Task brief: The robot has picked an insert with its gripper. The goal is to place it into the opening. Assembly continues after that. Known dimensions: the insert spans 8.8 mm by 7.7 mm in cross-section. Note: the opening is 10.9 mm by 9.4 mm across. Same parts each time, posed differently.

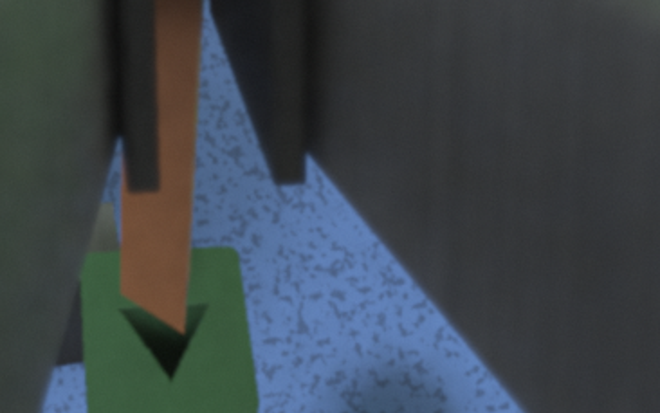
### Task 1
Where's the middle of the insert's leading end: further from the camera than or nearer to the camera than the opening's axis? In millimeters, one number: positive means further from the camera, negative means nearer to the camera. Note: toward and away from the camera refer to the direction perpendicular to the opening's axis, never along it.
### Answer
0.3
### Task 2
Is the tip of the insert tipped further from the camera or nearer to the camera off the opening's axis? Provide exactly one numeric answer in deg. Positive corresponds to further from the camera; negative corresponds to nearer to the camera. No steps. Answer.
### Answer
-8
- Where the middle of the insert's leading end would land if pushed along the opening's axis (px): [163, 327]
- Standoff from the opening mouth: 6.6 mm

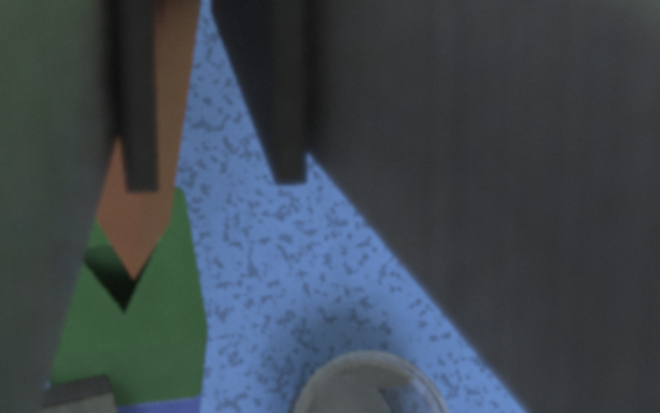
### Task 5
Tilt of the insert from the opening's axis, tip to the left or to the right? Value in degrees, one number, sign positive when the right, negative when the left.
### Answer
-3
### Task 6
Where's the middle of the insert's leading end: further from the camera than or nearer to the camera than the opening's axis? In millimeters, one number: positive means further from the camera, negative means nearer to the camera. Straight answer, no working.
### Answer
-1.1
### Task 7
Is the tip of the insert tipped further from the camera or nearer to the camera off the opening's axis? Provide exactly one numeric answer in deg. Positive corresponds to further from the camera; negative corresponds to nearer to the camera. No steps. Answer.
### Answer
0
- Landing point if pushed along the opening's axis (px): [132, 274]
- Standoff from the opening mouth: 7.9 mm

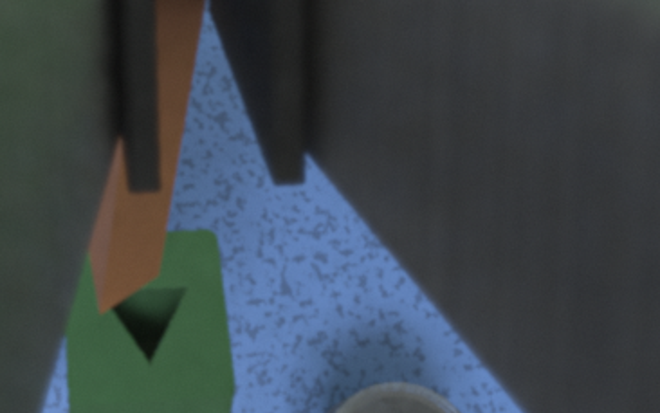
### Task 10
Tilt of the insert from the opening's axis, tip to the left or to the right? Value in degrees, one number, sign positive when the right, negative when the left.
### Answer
-5
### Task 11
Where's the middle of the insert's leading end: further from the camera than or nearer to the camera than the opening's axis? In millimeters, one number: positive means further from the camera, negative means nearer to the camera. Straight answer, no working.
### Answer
-0.2
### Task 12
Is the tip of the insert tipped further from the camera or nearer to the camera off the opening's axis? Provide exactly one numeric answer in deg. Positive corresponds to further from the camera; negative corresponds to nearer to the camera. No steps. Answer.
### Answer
-8
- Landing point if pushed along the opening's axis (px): [115, 313]
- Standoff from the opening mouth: 8.4 mm

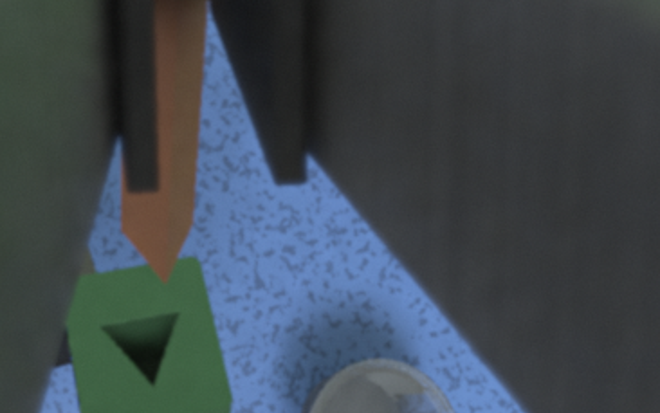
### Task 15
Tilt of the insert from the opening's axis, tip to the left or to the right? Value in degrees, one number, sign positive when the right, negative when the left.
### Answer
-2
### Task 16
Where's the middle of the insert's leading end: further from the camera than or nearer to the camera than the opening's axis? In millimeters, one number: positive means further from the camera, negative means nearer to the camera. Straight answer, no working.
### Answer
0.4
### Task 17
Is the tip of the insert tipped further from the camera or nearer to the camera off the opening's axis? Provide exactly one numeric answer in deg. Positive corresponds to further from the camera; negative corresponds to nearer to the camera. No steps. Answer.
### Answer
-4
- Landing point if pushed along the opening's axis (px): [160, 337]
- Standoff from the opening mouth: 25.6 mm

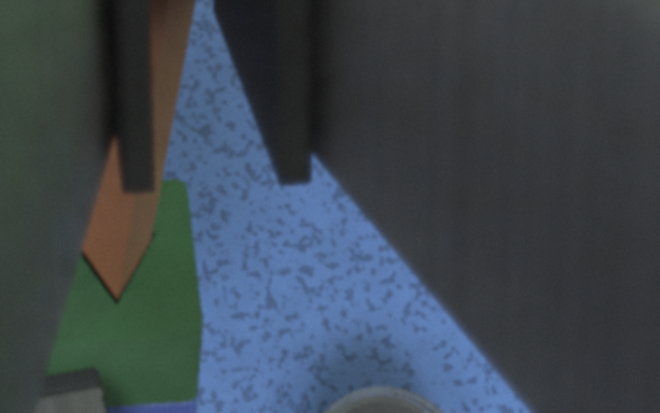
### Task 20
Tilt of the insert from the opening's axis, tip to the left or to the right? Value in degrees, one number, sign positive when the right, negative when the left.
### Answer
-6
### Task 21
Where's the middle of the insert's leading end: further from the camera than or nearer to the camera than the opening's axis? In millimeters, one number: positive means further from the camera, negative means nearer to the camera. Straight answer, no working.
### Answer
-1.8
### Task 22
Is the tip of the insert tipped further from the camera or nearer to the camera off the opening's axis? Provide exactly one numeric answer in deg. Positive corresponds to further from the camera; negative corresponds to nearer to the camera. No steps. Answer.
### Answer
0
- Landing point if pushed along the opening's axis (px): [114, 269]
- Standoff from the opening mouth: 1.8 mm

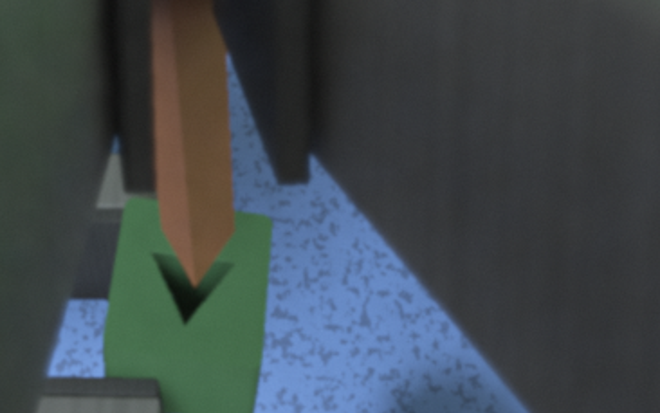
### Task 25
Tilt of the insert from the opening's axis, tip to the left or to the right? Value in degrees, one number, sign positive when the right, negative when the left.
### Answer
5
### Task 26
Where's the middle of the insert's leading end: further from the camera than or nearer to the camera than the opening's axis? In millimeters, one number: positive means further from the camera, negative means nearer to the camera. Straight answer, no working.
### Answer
-2.6
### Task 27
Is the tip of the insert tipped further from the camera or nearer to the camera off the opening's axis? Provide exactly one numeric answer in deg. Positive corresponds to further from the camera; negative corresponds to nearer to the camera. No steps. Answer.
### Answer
-1
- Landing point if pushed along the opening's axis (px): [193, 298]
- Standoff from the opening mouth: 11.8 mm
